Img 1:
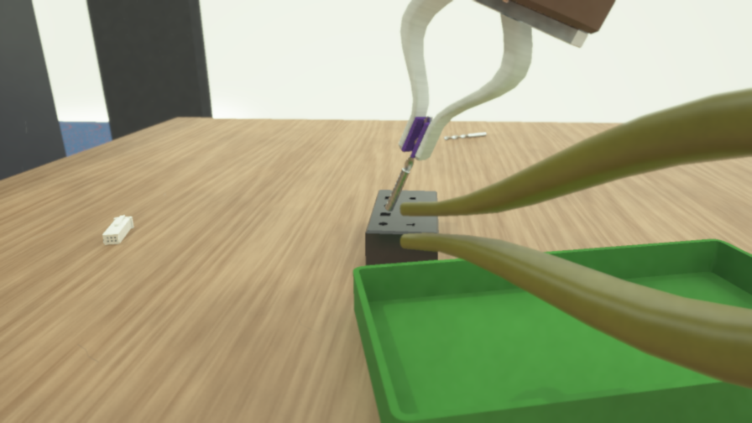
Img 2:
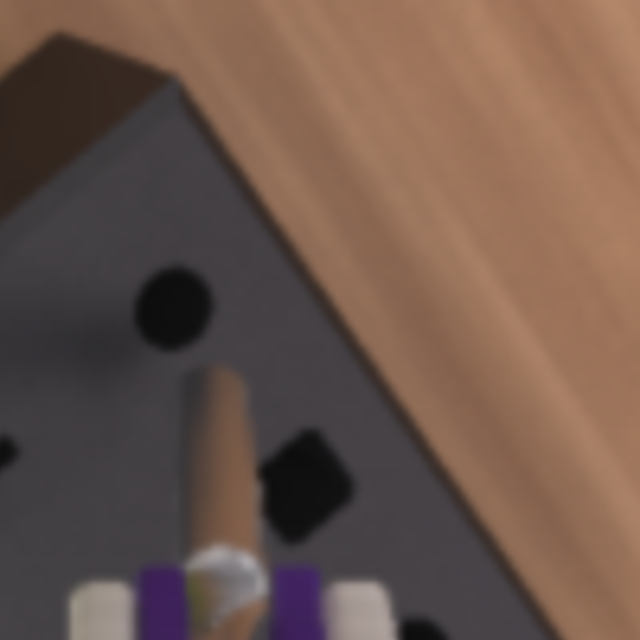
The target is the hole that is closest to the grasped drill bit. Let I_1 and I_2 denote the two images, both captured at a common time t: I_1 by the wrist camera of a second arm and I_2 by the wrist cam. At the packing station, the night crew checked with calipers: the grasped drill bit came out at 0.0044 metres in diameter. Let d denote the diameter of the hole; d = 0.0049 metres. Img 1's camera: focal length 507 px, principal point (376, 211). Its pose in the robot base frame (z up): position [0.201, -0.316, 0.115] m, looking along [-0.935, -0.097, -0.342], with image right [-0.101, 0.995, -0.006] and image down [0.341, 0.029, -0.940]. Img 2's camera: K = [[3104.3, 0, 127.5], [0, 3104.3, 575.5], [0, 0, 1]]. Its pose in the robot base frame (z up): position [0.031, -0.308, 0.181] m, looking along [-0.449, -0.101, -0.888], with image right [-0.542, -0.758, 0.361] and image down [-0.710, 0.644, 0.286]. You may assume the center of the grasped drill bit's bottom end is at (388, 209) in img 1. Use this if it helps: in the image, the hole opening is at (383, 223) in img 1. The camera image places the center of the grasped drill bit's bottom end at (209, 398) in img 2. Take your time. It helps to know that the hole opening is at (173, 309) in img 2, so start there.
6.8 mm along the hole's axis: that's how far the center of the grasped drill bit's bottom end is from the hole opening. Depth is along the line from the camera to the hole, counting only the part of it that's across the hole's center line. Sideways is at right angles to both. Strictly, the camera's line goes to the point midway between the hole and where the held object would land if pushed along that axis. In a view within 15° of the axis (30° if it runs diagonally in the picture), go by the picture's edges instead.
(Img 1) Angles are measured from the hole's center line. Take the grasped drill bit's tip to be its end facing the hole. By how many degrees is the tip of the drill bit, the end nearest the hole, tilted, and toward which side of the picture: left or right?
22° to the left
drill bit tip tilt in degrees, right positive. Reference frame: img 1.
-22
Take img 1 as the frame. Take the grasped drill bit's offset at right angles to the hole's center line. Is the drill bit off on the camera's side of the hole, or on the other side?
the other side
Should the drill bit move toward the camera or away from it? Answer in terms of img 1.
toward
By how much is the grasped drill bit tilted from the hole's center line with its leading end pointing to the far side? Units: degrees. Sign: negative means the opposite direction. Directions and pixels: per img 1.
7
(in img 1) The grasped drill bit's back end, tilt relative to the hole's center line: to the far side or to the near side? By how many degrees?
7° to the near side
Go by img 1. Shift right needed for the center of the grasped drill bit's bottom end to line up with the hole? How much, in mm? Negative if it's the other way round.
-2.7
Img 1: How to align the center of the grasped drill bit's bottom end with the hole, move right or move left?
left
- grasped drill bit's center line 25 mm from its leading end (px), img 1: (407, 167)
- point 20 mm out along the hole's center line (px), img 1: (383, 186)
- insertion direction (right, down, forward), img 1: [0.01, 0.94, 0.34]
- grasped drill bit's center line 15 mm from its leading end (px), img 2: (217, 515)
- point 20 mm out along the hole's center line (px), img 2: (320, 391)
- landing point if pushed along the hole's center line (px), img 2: (163, 370)
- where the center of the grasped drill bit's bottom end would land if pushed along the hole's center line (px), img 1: (388, 222)
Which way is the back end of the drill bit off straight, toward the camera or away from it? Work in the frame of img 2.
Toward the camera, by 13°.
